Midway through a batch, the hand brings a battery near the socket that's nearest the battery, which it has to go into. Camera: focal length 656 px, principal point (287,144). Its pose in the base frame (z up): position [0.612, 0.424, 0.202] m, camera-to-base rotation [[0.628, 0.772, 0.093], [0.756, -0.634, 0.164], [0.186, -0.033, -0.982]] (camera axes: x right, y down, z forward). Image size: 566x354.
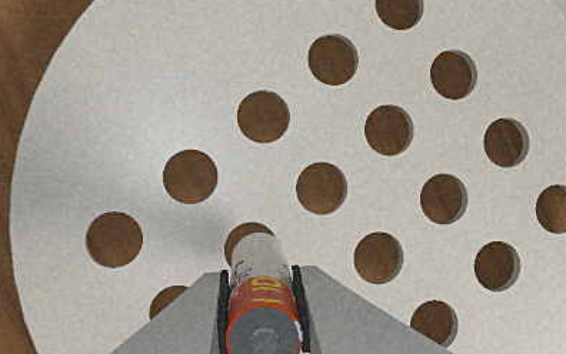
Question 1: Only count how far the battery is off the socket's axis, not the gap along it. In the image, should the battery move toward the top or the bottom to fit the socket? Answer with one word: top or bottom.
top
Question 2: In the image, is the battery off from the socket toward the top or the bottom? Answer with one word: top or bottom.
bottom
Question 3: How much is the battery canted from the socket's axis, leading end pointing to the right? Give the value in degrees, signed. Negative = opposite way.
7
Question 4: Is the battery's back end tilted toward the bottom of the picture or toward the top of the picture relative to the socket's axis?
down
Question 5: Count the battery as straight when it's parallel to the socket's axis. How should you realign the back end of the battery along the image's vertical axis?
Tilt it up
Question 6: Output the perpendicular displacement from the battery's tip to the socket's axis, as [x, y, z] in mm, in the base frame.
[-1.0, 0.3, 0.0]
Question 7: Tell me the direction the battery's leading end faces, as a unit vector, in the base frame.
[-0.04, 0.20, -0.98]
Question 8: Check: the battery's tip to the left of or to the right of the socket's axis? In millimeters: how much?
right, 0.4 mm
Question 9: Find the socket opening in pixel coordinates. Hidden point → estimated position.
(251,249)
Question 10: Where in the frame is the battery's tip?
(259,258)
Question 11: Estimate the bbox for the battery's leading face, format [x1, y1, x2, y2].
[231, 232, 286, 285]
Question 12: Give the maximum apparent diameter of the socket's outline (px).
55 px
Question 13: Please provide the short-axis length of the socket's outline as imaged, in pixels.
53 px
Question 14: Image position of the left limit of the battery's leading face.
(231,258)
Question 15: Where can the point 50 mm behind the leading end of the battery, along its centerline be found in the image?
(264,340)
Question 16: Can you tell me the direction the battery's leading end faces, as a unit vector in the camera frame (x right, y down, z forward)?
[-0.06, -0.13, 0.99]
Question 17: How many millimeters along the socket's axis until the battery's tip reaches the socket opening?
Unclear from nearly end-on: roughly 7 to 27 mm. A look from the side would help.
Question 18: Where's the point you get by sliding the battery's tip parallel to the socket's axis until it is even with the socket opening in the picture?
(252,252)
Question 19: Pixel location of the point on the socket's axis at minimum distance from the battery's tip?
(257,255)
